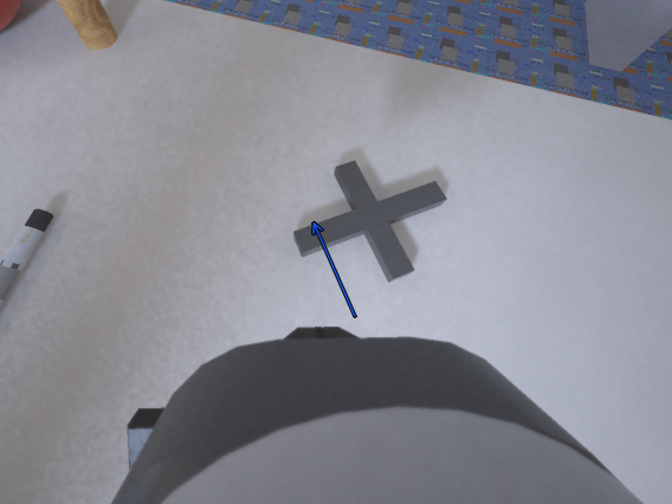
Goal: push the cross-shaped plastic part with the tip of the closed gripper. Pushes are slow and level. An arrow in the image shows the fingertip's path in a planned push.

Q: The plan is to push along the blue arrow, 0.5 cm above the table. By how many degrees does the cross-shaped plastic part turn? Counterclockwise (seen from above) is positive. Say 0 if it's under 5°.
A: -19
